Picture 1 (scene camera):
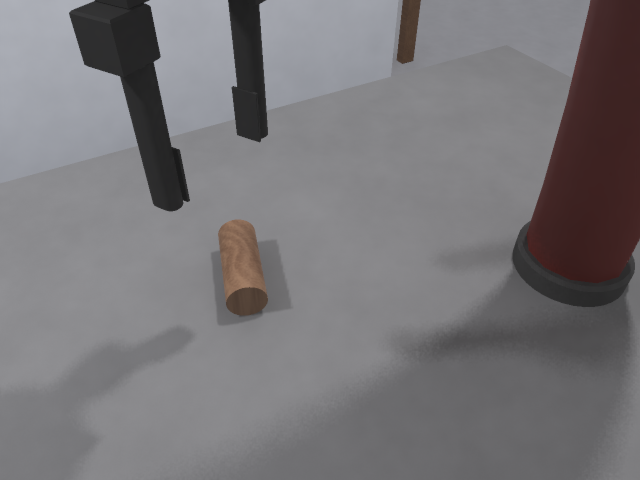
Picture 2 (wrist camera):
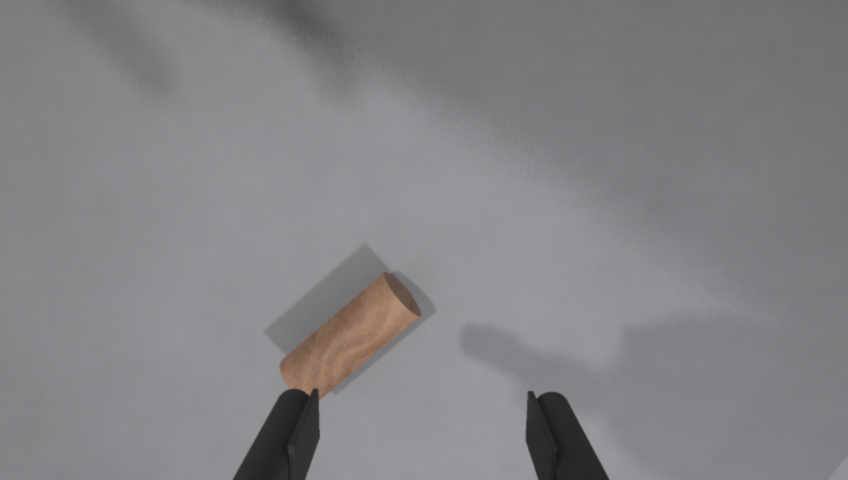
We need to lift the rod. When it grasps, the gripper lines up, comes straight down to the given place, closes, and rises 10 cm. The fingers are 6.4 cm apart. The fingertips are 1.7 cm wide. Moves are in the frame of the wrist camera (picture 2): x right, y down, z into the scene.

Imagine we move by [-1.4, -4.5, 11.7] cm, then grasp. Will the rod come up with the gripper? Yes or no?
No

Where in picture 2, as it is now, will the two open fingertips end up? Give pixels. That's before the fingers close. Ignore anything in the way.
[335, 255] and [457, 257]

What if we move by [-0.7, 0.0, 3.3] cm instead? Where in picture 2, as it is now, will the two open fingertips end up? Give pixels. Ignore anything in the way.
[316, 384] and [489, 386]

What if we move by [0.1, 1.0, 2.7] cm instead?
[337, 418] and [516, 420]

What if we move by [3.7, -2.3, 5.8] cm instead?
[435, 314] and [588, 315]

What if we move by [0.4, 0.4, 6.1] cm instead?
[356, 376] and [508, 378]

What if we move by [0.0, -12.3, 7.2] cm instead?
[350, 82] and [495, 83]

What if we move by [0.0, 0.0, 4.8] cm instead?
[342, 374] and [503, 376]

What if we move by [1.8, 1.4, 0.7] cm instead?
[379, 450] and [577, 452]
